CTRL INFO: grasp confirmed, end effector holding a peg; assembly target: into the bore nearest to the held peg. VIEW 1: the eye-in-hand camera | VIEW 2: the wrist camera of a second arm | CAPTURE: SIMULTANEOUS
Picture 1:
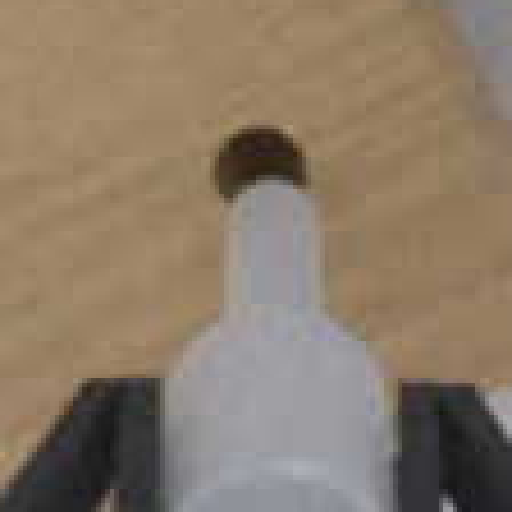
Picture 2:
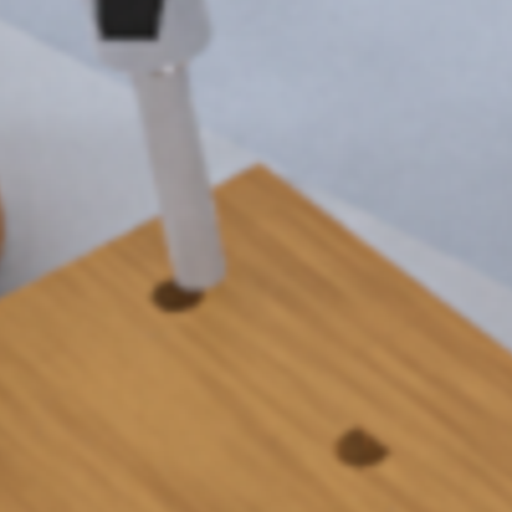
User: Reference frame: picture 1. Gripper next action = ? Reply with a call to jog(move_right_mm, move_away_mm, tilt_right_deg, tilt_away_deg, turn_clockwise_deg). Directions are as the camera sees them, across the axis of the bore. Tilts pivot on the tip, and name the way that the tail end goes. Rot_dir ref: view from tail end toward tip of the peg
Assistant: jog(-0.7, -2.3, -1, 1, 0)
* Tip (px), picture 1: x=272, y=221
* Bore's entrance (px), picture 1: x=260, y=172
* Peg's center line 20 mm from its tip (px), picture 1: x=274, y=366
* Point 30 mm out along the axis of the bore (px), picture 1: x=252, y=400
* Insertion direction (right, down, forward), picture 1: [0.04, -0.40, 0.91]
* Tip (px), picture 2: x=200, y=275
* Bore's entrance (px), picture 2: x=178, y=294
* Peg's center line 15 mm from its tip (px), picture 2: x=173, y=140
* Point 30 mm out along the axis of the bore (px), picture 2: x=123, y=14
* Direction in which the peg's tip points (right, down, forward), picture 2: [0.07, 0.66, 0.75]
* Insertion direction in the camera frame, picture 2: [0.05, 0.66, 0.75]
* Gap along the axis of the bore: 1.2 mm
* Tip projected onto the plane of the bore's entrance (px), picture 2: x=202, y=285
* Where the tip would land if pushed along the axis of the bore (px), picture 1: x=272, y=214

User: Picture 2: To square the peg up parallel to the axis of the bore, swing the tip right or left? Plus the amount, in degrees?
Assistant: 1 deg left
